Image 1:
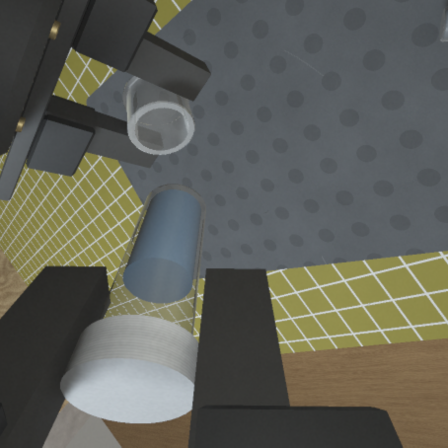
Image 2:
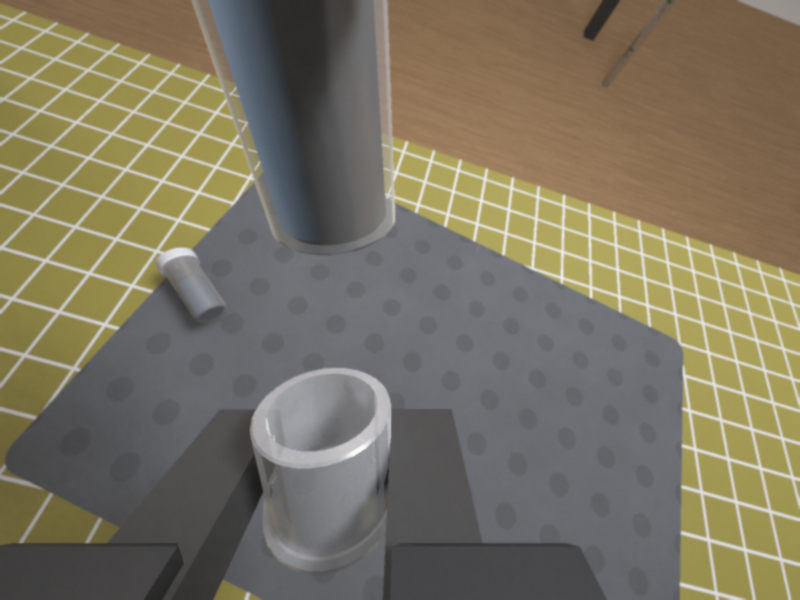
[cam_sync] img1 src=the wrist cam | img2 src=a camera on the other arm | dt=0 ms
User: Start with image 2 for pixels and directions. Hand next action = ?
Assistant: Swing the grasped test tube's back end 7 degrees to the right and 19 degrees further from the camera, pivoting on its tip. Shift the grasped test tube 4.7 mm to the left and 1.8 mm nearer to the camera. Then guide it straight in.
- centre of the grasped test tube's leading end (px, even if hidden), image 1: (176, 206)
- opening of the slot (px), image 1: (162, 130)
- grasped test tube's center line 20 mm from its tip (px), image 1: (162, 261)
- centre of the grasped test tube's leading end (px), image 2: (336, 225)
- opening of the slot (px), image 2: (323, 406)
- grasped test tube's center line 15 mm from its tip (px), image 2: (315, 111)
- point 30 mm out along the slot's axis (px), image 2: (305, 241)
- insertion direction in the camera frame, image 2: [0.00, 0.93, 0.36]
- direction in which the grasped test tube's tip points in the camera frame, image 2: [0.02, 0.75, 0.66]
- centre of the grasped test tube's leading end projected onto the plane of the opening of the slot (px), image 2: (348, 395)
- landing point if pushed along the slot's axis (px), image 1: (164, 140)
